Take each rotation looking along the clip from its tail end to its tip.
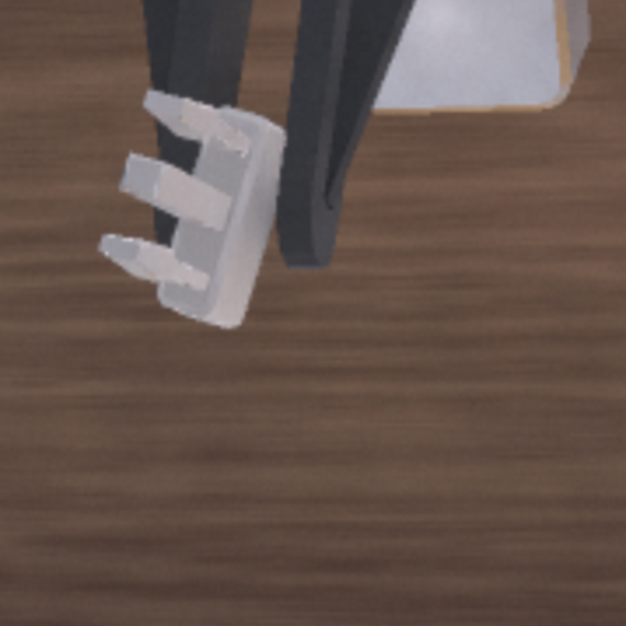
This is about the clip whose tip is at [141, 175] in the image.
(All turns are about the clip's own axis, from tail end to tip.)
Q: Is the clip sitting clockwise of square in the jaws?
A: no
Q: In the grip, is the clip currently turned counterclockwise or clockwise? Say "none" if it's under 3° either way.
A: counterclockwise
